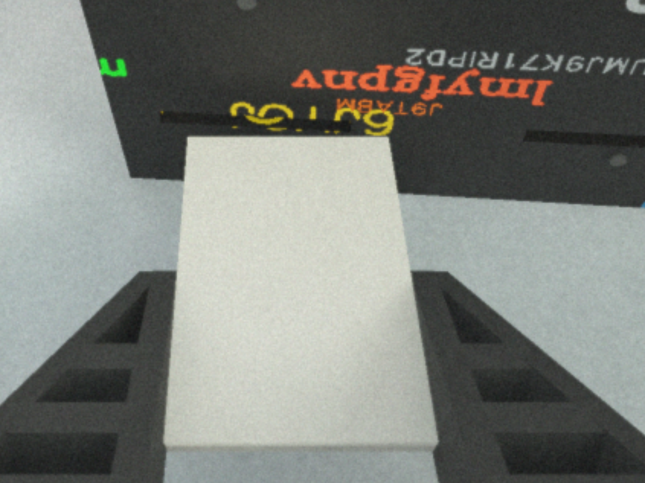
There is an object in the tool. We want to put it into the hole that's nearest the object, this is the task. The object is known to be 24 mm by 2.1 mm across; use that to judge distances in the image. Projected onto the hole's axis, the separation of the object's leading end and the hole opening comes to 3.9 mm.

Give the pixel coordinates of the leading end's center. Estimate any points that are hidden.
(287, 140)
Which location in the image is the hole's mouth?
(254, 121)
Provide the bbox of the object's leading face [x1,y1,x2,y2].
[188, 135, 387, 145]
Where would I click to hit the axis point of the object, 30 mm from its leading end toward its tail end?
(299, 422)
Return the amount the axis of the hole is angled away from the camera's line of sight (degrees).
56°
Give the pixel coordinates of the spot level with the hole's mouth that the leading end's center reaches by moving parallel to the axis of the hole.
(289, 113)
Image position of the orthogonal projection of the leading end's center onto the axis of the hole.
(251, 148)
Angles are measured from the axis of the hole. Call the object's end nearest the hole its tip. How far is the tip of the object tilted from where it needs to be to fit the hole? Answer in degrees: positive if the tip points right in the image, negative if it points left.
-5°
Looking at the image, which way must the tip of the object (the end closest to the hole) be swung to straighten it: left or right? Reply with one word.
right
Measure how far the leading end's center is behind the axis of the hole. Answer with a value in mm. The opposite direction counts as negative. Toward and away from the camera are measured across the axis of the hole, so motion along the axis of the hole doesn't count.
-2.4
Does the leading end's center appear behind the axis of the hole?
no
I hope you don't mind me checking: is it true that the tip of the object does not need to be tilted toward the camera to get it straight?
No
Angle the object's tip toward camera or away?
toward
